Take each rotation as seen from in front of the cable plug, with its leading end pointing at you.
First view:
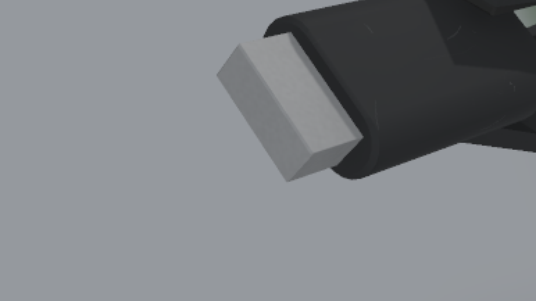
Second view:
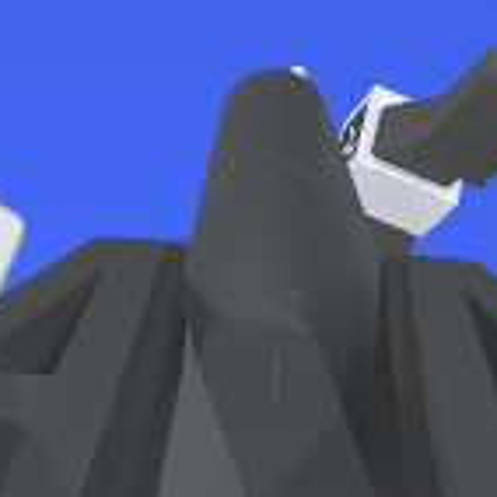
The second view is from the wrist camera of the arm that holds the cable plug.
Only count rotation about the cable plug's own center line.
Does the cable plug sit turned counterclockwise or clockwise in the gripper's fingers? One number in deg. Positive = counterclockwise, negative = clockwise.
-23
